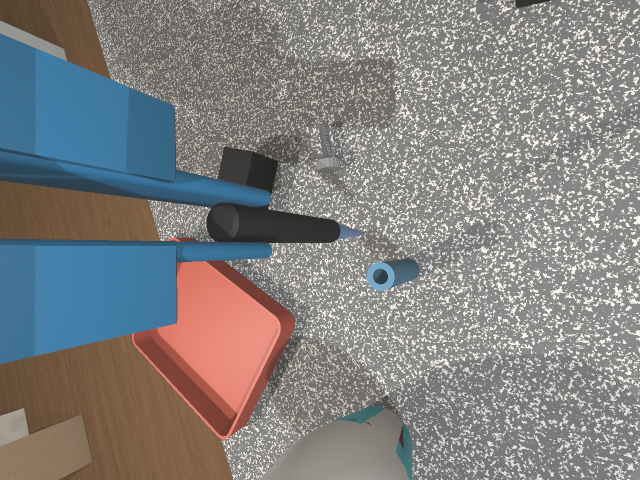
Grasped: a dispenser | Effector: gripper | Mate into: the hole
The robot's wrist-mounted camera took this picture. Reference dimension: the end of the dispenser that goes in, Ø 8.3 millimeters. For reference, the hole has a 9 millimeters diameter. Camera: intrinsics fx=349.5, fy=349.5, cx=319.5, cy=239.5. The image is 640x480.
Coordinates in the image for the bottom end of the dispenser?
(363, 233)

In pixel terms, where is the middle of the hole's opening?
(380, 276)

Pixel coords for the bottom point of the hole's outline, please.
(381, 284)

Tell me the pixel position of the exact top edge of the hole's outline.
(379, 268)

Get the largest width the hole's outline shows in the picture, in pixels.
16

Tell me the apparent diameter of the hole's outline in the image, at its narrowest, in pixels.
15

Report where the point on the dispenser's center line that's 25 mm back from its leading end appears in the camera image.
(348, 232)

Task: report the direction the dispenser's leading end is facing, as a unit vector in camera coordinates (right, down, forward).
[0.40, 0.01, 0.92]

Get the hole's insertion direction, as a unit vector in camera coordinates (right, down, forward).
[0.47, 0.01, 0.88]

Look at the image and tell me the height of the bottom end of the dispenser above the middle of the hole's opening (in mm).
11

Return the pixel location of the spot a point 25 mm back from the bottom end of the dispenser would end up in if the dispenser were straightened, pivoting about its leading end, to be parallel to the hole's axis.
(345, 232)

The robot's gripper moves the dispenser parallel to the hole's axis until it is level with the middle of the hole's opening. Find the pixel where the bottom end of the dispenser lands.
(370, 234)

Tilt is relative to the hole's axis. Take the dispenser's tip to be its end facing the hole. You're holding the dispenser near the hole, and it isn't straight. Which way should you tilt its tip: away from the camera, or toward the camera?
toward

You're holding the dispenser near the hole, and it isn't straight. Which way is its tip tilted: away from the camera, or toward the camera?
away

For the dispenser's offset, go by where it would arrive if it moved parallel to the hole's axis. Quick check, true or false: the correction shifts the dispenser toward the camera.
True

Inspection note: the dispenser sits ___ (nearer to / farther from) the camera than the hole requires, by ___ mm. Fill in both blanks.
Farther from, 4 mm

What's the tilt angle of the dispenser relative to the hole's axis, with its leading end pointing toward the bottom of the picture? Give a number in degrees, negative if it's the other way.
-0.8
